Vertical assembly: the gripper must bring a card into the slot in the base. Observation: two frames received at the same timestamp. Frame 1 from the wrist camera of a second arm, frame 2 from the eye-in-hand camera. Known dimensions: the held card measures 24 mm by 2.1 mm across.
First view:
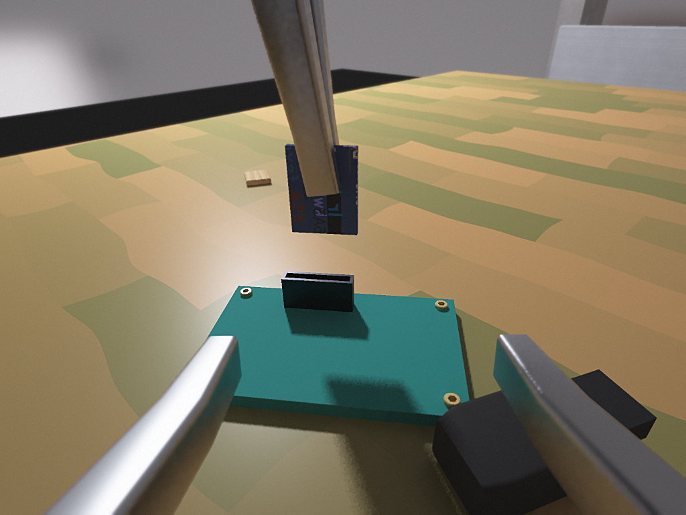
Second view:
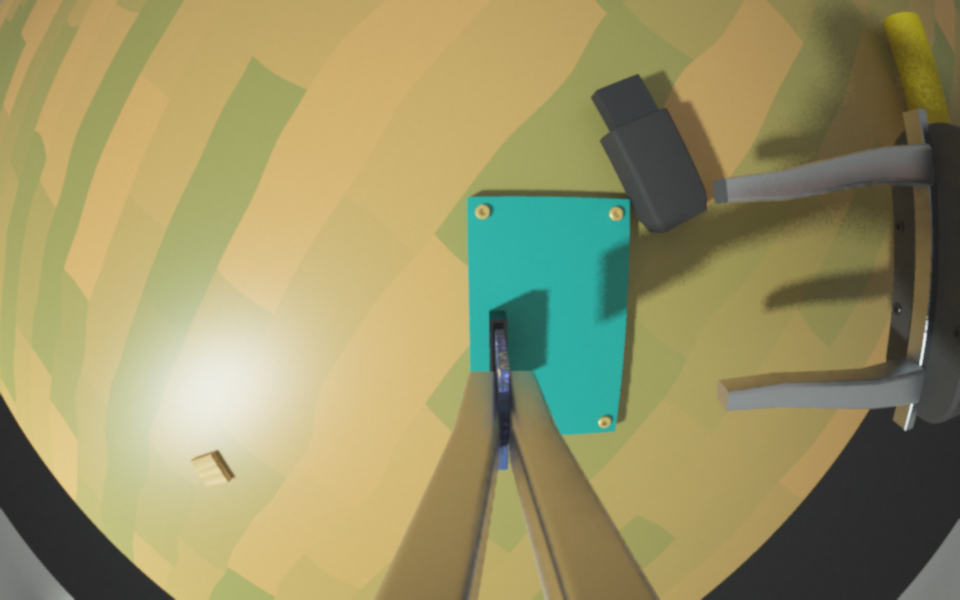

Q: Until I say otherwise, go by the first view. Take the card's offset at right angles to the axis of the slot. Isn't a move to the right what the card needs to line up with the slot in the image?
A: No
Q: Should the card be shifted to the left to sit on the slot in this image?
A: Yes
